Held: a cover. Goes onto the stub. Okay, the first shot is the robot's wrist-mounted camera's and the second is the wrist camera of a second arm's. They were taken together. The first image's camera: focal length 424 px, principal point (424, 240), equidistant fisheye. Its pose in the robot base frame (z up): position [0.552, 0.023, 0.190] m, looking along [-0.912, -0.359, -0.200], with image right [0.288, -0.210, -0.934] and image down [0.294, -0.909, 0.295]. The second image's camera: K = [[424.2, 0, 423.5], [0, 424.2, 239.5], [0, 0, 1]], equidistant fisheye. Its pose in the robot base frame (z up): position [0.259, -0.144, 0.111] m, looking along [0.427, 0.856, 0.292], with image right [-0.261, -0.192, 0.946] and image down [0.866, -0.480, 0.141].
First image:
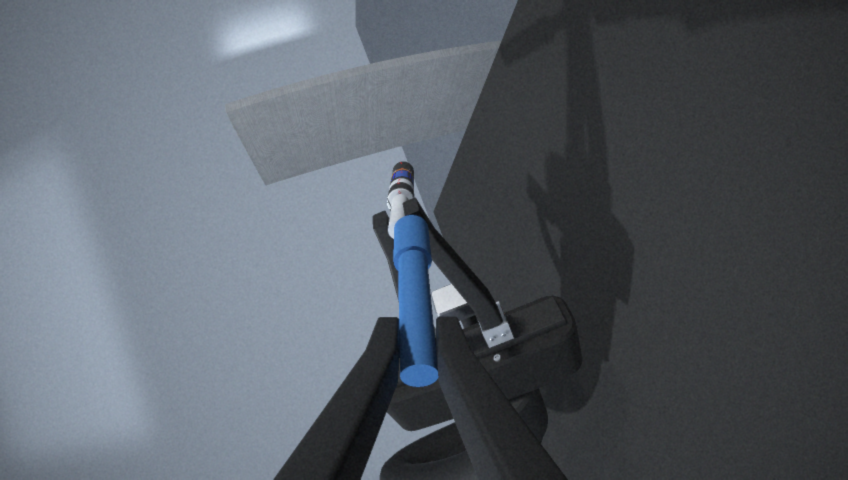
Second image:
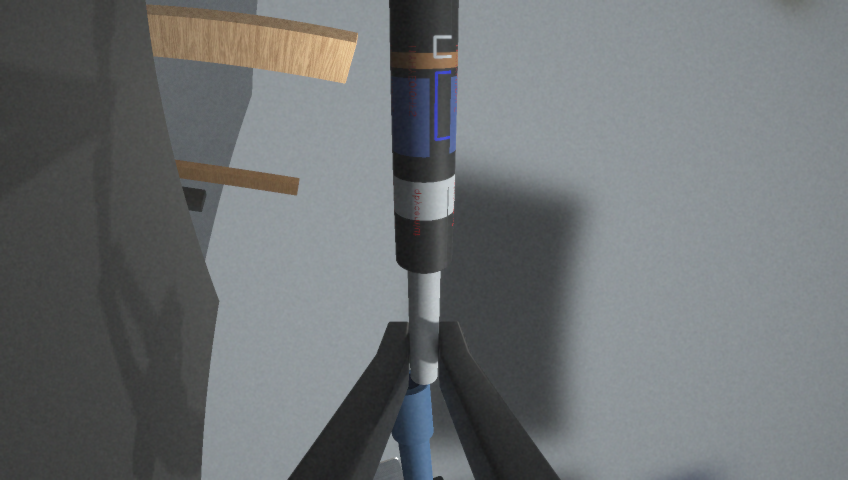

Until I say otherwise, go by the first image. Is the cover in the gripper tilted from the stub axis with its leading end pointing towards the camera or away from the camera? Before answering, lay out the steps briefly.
If it were straight, the cover would be seen about 20° from end-on
It's seen about 34° from end-on
Its tail end leans 34 - 20 = 14° away from the camera, so its leading end points towards the camera
=> Towards
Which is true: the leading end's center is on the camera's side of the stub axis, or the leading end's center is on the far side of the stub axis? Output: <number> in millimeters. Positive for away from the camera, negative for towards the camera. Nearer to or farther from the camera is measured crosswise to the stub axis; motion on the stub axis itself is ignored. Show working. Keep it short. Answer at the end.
The first image: leading end at (411, 229), stub at (398, 230)
The second image: leading end at (406, 381), stub at (423, 374)
Let g be the gap along the axis, d the offset away from the first image's camera, and s the offset to the right in the first image
s ≈ 6.1 mm
In the first image it looks -1.0 mm out along the axis: 0.34 g + 0.94 d - 0.04 s = -1.0
In the second image it looks 2.5 mm out along the axis: 0.68 g + 0.66 d + 0.33 s = 2.5
Solving: g = 2.3 mm, d = -1.6 mm
=> -1.6
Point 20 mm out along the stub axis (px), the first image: (396, 246)
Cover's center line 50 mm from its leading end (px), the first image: (415, 303)
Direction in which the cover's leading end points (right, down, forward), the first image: [-0.05, -0.58, 0.81]
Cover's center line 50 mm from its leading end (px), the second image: (417, 475)
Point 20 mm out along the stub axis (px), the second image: (423, 408)
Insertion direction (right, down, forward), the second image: [0.00, -0.87, -0.49]
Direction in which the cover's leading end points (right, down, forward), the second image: [-0.07, -0.96, -0.27]
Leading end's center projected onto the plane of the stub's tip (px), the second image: (406, 377)
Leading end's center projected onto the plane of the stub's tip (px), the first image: (411, 227)
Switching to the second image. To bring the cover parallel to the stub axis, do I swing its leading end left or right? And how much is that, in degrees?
Right, 4°
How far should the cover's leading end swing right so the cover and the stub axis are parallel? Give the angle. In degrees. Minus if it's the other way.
4
